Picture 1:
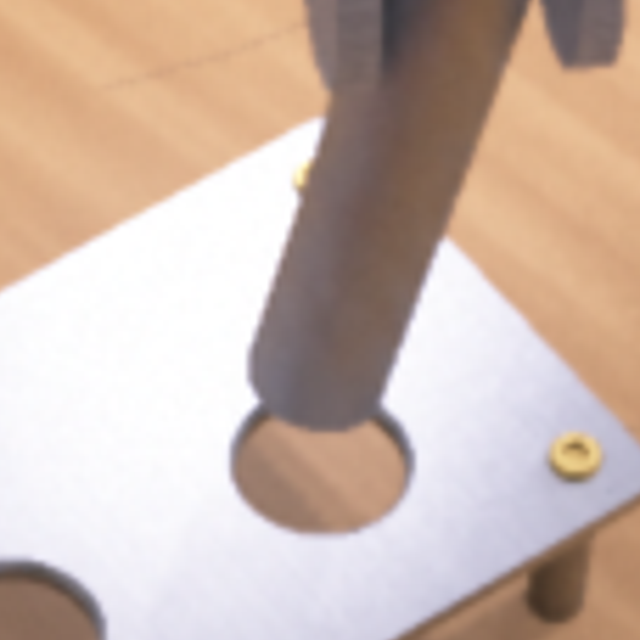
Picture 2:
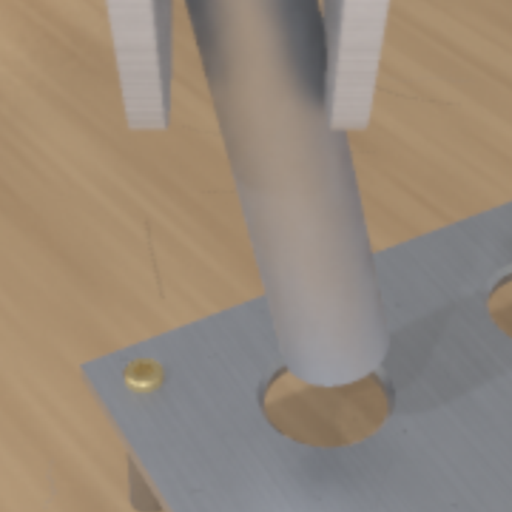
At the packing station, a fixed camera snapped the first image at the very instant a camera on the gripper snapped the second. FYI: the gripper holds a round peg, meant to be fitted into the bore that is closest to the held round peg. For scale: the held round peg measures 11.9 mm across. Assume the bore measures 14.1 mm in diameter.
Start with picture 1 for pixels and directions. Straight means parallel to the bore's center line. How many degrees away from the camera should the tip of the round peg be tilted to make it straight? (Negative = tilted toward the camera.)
5°
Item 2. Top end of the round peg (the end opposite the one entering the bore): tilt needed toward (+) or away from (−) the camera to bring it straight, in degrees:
5°
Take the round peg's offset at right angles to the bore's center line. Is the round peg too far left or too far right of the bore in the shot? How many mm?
Left, 1.0 mm
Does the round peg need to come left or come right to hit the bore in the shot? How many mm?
Right, 1.0 mm
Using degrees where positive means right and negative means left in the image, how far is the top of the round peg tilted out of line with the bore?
10°
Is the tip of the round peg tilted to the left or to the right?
The tip is tilted to the left.
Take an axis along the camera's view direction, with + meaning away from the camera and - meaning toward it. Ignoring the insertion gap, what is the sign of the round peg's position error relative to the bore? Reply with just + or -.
+
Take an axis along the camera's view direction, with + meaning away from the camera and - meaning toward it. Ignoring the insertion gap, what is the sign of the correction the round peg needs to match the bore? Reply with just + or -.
-
